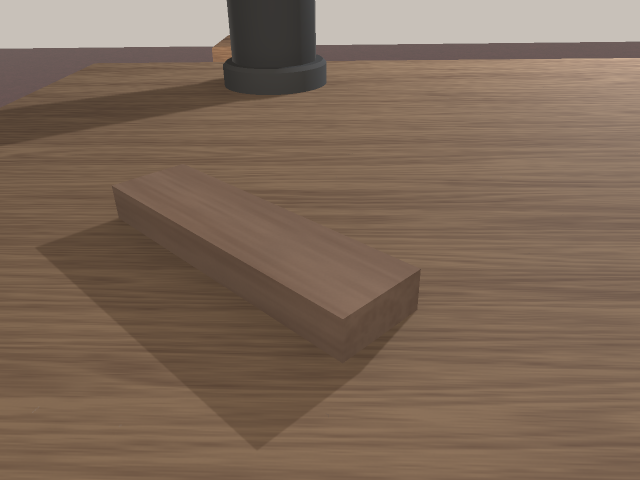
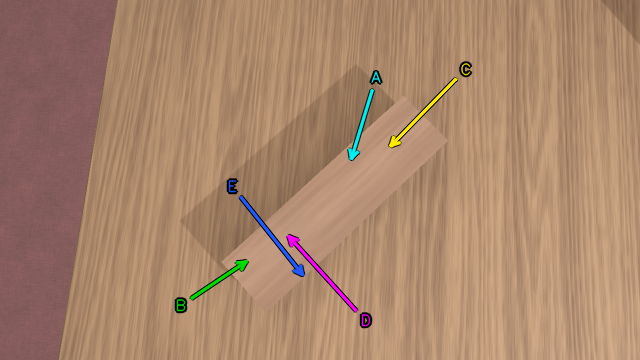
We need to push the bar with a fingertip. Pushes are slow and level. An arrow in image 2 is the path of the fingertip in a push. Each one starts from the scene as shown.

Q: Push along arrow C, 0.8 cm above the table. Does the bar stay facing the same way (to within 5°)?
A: Yes

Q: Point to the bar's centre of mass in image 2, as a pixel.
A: [336, 201]

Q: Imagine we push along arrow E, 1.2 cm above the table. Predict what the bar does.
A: It slides, and turns counterclockwise by about 30° (seen from above).
